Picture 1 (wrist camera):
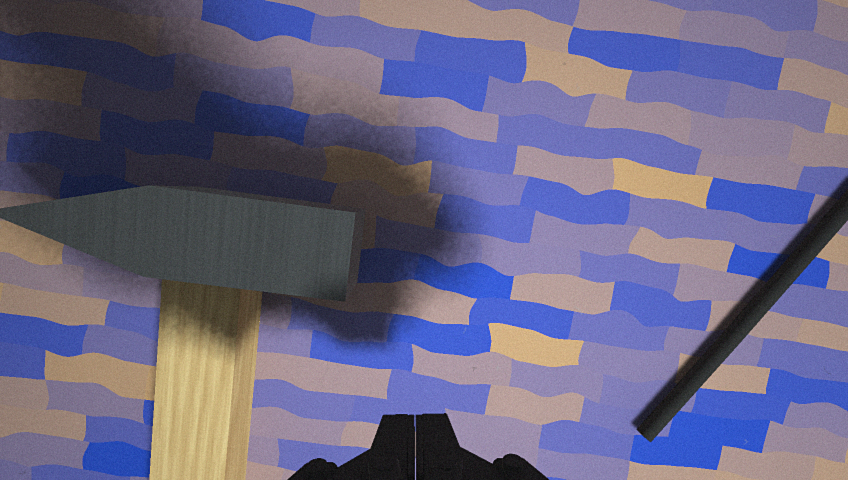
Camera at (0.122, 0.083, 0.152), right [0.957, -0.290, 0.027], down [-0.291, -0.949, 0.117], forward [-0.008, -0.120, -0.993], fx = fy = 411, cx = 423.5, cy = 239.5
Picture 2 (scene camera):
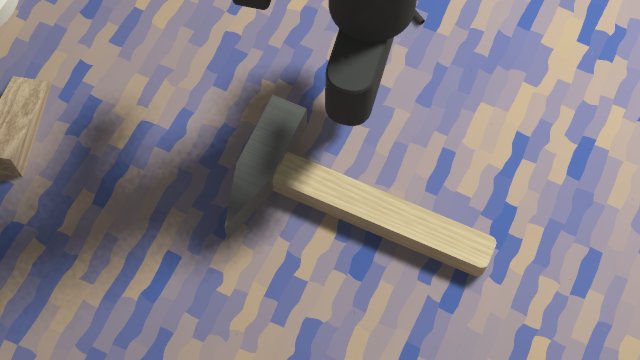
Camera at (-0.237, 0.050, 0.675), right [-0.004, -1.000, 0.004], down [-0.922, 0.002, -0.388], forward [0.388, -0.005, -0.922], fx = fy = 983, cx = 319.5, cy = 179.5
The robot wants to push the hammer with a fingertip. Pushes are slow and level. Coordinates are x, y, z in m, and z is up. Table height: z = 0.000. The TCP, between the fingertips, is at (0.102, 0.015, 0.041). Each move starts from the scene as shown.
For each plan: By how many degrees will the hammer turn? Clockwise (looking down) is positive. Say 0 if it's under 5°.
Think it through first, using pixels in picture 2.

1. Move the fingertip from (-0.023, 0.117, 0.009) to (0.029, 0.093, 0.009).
Center of mass: (275, 163)
Path: (221, 265) to (256, 197)
Looking along the push, its line passes 0.002 m left of the center of mass.
The fingertip meets that side 74° from head-on, so it slides along it, and the force ends up left of the center of mass.
That turns it clockwise.
Answer: 9

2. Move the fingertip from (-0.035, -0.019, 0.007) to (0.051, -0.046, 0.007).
Center of mass: (275, 163)
Path: (413, 282) to (444, 170)
Looking along the push, its line passes 0.120 m right of the center of mass.
Pushing on the right turns it counterclockwise.
Answer: -37

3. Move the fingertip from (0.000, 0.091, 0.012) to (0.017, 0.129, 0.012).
Center of mass: (275, 163)
Path: (257, 233) to (206, 211)
Looking along the push, its line passes 0.055 m left of the center of mass.
Pushing on the left turns it clockwise.
Answer: 32
